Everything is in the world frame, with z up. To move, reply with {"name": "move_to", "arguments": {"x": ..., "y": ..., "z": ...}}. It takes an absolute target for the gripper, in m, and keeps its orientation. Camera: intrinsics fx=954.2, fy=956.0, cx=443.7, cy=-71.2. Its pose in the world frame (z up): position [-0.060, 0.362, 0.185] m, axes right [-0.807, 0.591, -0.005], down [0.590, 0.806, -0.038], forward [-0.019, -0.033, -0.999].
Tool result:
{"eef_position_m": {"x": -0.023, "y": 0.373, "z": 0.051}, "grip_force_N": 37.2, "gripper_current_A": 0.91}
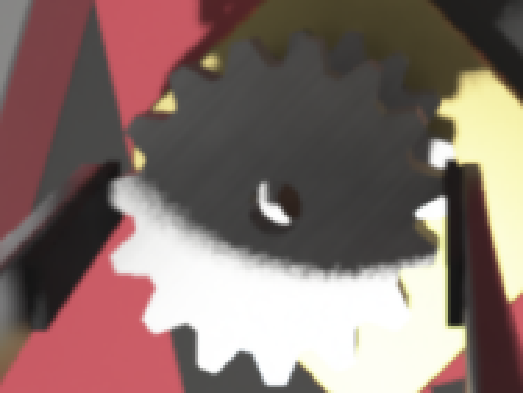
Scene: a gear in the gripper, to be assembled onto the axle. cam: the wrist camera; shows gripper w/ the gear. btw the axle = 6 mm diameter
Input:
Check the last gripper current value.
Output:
0.91 A
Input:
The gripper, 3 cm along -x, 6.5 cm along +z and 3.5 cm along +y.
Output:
{"name": "move_to", "arguments": {"x": -0.053, "y": 0.408, "z": 0.116}}
